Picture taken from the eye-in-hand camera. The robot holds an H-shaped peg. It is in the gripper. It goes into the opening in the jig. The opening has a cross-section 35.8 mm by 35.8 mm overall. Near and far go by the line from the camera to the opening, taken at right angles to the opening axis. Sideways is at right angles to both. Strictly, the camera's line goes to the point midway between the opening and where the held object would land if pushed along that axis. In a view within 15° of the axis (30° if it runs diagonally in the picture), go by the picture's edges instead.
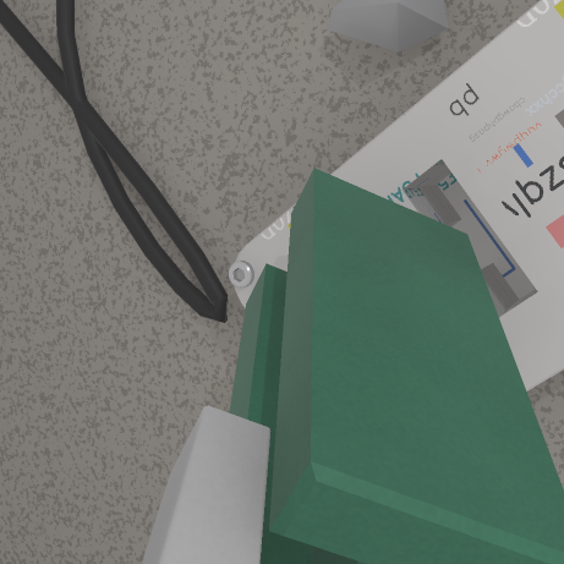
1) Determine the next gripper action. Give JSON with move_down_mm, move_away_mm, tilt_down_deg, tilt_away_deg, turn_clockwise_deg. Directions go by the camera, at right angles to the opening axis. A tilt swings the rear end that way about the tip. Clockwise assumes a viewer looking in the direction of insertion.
{"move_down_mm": 6.3, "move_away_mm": -8.7, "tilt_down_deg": -29, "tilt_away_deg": 15, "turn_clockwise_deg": 23}
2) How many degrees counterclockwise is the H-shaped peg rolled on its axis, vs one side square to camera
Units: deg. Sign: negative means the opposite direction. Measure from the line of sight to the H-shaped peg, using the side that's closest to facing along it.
-30
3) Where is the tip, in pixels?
[354, 267]
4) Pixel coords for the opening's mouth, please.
[426, 268]
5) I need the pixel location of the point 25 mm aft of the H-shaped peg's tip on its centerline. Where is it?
[359, 332]
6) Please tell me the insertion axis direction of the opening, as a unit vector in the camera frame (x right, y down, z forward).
[0.44, -0.08, 0.90]
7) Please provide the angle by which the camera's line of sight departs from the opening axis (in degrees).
20
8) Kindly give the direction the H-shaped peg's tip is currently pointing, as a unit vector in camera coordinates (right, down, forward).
[0.00, -0.43, 0.90]
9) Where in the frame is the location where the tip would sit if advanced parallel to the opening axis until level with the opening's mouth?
[383, 256]
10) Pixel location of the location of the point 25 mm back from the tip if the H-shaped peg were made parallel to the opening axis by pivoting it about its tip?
[301, 285]
